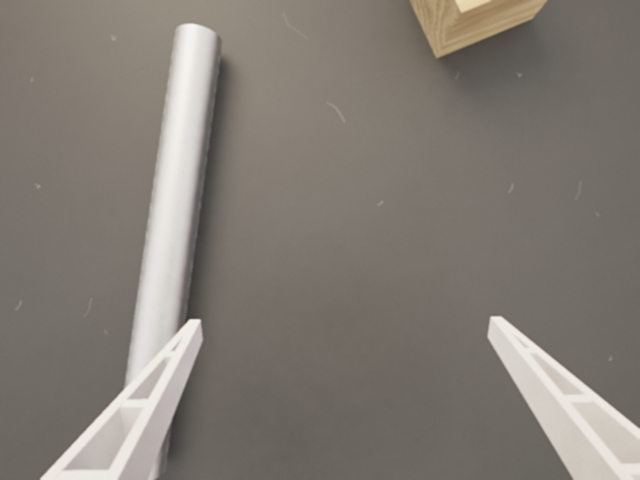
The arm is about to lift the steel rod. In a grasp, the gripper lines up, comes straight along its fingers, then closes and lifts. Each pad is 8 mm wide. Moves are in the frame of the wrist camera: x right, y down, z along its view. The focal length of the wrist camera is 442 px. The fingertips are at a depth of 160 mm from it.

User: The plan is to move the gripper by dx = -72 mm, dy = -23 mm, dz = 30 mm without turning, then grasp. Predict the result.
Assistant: It's held firmly, and lifts cleanly.

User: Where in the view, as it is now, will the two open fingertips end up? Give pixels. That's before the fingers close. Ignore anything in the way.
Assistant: (50, 261) and (294, 259)

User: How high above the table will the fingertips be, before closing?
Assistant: 9 mm
